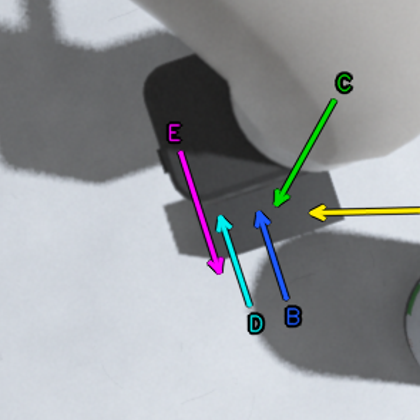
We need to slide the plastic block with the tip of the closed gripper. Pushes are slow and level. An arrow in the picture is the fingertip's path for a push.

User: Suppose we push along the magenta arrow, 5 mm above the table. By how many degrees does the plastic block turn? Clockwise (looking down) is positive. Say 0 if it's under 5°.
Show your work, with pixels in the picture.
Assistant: The push goes from [180, 152] to [219, 271].
In the picture, it goes mostly down.
The center of mass is at [268, 215].
The push's line passes left of the center of mass.
Pushing down, left of the center of mass, turns it counterclockwise.
Answer: -57
